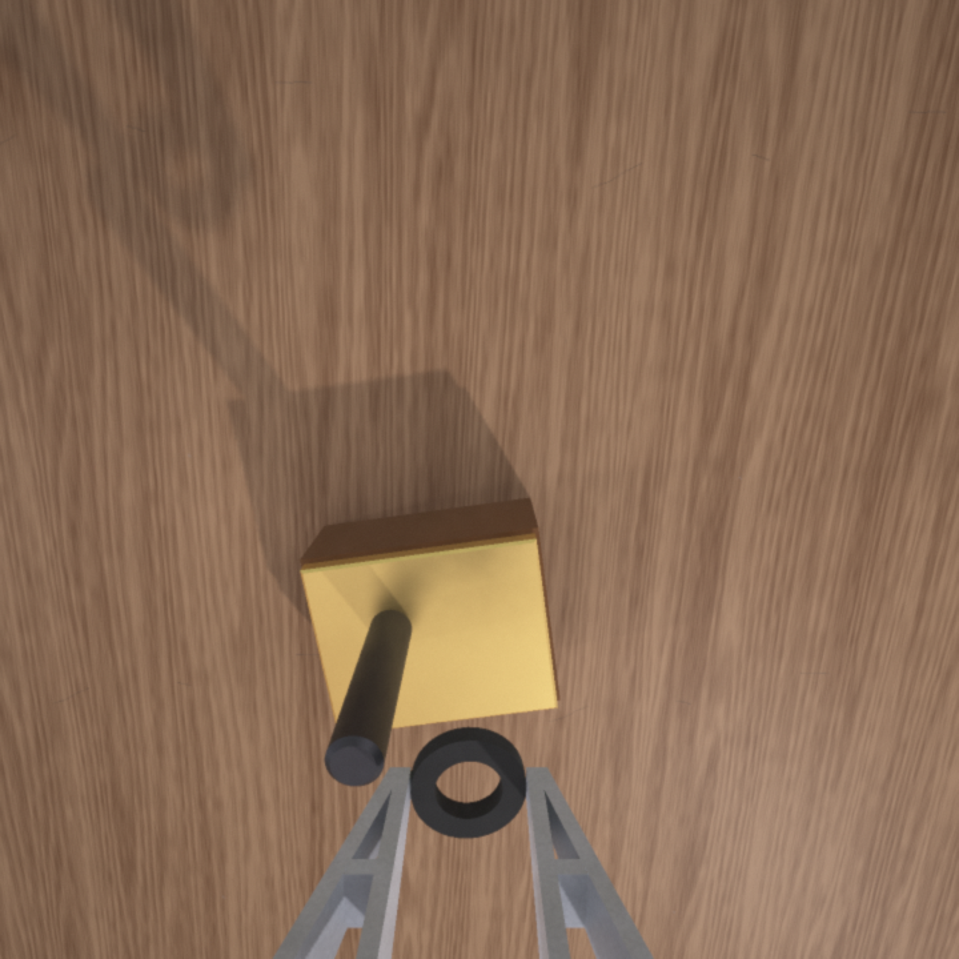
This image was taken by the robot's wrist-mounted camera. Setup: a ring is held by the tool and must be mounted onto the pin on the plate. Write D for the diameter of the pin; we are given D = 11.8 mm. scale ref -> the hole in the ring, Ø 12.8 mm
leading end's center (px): (467, 774)
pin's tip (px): (353, 766)
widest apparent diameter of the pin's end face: 47 px
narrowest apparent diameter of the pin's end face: 39 px
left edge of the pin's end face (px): (329, 763)
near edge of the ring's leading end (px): (476, 726)
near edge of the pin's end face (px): (355, 746)
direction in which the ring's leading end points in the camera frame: [-0.06, -0.26, 0.96]

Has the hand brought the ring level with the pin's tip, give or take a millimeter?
yes
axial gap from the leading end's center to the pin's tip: 1 mm
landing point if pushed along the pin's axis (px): (468, 771)
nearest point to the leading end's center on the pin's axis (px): (352, 769)

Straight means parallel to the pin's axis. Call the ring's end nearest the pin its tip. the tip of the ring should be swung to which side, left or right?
right

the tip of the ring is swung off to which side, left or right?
left
